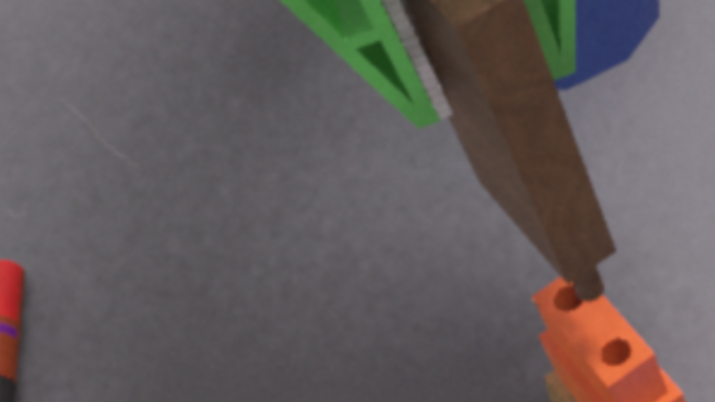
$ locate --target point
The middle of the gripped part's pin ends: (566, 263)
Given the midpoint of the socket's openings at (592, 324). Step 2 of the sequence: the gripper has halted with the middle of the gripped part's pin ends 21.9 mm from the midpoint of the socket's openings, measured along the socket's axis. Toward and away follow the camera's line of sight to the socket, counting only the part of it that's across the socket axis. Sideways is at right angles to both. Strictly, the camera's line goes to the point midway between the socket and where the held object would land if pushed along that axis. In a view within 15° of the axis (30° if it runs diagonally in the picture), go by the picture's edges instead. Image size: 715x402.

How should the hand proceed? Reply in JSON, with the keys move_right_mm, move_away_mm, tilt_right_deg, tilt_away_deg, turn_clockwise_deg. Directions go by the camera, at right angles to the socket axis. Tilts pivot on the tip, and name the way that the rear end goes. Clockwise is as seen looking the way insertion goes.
{"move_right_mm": -0.2, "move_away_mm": 0.0, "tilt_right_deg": 0, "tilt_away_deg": 0, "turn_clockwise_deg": 0}
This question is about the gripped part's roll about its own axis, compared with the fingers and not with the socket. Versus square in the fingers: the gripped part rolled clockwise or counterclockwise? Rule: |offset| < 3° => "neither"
counterclockwise
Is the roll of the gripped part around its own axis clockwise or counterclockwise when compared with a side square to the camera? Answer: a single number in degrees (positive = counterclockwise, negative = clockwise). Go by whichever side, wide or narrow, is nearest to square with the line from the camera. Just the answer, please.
15
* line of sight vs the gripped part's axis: 36°
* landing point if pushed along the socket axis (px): (592, 323)
